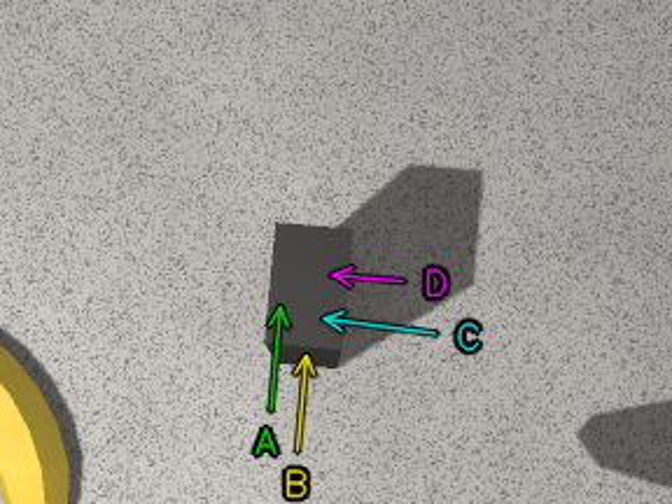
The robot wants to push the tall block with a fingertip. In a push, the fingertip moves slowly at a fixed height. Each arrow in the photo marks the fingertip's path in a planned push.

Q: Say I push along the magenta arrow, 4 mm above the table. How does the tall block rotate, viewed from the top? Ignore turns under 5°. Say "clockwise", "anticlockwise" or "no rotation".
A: anticlockwise
